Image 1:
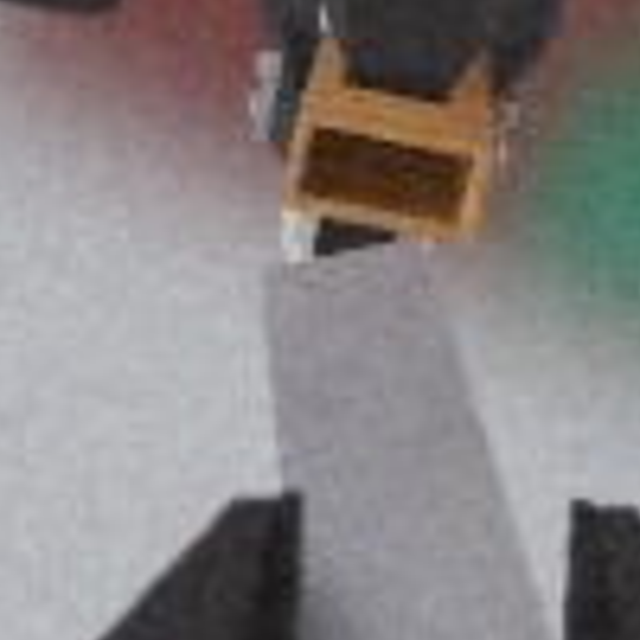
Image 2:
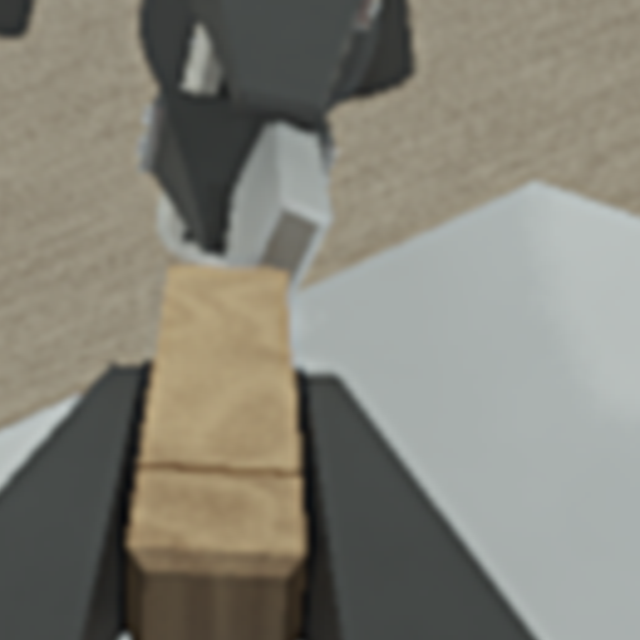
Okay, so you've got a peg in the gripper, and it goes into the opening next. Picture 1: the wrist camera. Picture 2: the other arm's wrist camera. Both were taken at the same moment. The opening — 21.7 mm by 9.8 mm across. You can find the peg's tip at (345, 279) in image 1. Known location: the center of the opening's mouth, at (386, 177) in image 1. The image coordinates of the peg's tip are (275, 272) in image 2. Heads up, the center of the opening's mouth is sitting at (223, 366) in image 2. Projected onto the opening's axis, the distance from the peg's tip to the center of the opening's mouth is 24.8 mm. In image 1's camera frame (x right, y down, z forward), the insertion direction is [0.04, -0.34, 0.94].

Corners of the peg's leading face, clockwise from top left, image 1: (270, 274), (412, 243), (420, 285), (279, 315)
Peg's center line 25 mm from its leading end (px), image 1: (363, 363)
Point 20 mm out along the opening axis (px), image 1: (380, 222)
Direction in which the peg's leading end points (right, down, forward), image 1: [-0.10, -0.39, 0.92]
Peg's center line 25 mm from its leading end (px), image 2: (274, 234)
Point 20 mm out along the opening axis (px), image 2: (226, 302)
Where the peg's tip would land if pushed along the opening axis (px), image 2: (278, 348)
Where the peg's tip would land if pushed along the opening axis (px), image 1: (356, 219)
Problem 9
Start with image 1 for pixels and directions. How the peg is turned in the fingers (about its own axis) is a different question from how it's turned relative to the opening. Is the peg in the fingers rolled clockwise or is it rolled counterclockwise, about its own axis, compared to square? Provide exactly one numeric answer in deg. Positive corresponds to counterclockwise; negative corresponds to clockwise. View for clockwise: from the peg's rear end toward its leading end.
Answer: 12
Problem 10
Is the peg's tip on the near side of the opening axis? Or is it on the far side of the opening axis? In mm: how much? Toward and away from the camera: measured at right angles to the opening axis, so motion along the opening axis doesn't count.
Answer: Far side, 6.3 mm
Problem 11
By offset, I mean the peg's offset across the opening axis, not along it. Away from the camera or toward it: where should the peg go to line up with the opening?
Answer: Toward it
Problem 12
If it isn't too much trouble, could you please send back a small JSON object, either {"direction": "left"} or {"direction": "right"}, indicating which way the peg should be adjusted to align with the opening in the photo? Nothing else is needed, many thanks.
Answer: {"direction": "right"}
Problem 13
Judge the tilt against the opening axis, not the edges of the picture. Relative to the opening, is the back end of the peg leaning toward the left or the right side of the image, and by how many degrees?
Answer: Toward the right side, 8 degrees
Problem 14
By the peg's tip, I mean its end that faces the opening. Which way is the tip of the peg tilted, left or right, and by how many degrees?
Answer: Left, 8 degrees
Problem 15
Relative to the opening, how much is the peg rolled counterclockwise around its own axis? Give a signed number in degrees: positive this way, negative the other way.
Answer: 23
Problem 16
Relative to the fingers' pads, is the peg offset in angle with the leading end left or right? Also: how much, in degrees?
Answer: Left, 8°
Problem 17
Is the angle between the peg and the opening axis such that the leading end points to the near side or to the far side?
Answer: Near side
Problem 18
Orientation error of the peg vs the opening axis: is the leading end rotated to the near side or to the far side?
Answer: Near side
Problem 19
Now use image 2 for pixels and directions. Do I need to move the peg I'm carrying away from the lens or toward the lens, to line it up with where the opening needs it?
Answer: I need to move it away from the lens.
